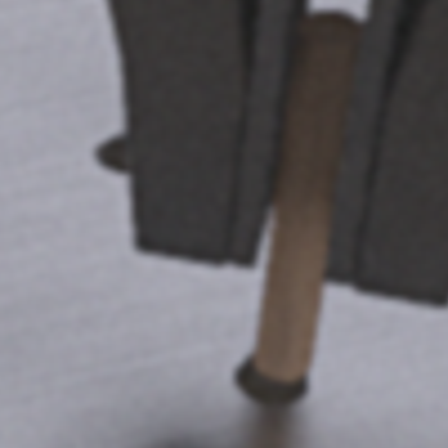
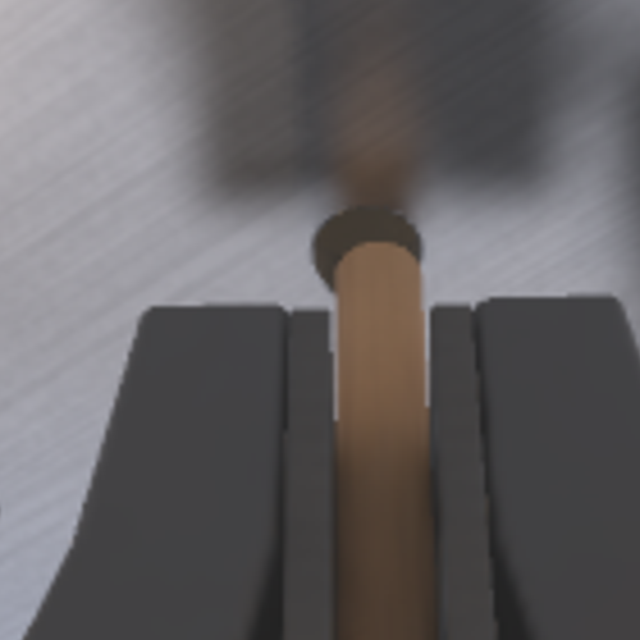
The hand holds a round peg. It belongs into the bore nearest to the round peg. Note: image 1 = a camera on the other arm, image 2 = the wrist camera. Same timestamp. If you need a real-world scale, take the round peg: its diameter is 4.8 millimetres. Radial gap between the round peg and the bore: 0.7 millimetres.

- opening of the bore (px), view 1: (272, 377)
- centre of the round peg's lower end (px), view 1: (282, 359)
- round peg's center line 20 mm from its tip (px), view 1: (312, 164)
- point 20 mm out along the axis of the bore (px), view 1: (299, 186)
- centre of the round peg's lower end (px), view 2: (378, 278)
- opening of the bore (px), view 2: (366, 255)
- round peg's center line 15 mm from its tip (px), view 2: (382, 448)
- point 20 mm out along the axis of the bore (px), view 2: (370, 482)
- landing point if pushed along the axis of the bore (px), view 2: (378, 255)
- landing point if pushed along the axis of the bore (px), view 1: (279, 379)
